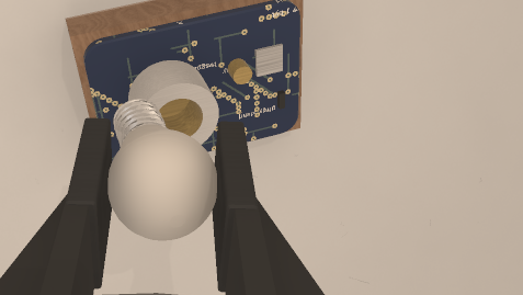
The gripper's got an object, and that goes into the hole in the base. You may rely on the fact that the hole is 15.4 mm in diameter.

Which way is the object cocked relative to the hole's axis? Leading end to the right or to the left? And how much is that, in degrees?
Left, 1°
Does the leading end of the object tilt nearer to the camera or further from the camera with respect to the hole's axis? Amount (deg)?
0°
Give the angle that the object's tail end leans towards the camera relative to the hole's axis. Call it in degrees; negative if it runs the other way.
0
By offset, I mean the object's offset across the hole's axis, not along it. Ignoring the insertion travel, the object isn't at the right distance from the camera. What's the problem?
It's too close to the camera.
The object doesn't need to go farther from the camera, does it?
Yes, it does.
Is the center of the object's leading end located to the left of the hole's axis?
Yes
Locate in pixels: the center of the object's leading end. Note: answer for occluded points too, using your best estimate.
(136, 118)
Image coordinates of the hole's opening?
(178, 120)
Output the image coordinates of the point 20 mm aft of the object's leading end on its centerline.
(152, 159)
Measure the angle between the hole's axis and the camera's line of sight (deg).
36°
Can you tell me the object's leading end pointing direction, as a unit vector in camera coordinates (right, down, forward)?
[-0.25, -0.55, 0.80]
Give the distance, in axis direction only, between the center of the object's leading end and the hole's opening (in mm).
5.5 mm
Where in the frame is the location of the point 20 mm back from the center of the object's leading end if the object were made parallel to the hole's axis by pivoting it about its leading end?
(151, 159)
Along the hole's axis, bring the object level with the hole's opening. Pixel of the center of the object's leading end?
(132, 108)
